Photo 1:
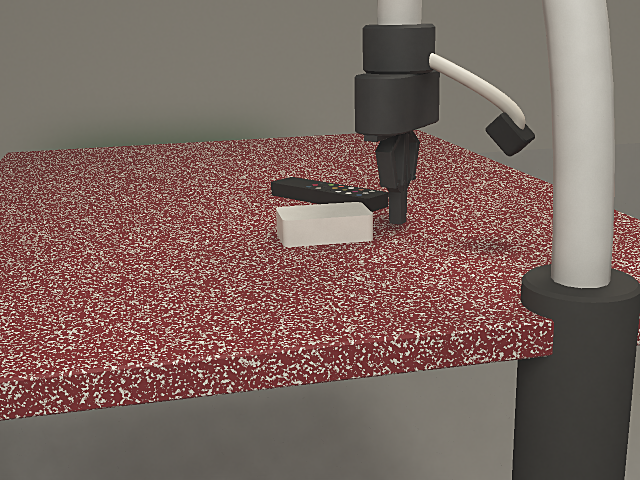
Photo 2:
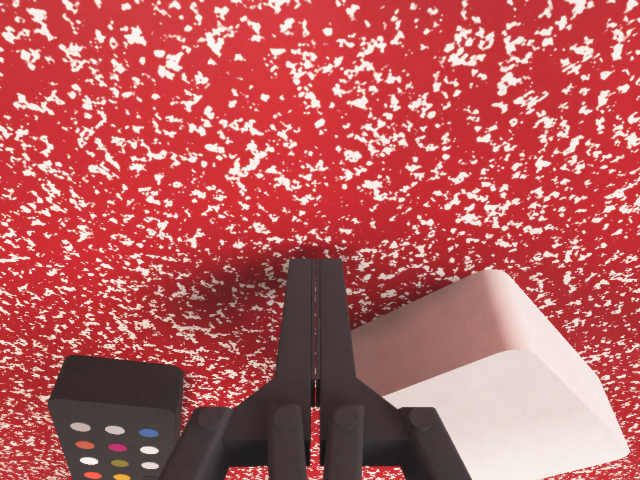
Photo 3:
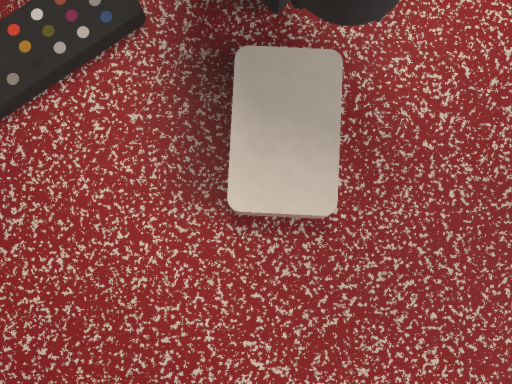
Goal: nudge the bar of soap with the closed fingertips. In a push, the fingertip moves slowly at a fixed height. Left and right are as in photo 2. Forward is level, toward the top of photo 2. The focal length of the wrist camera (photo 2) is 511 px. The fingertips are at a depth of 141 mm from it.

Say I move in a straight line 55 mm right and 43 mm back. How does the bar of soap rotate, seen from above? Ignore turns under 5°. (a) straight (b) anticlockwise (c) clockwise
c

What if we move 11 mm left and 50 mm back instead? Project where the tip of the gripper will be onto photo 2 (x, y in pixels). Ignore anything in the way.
(284, 370)
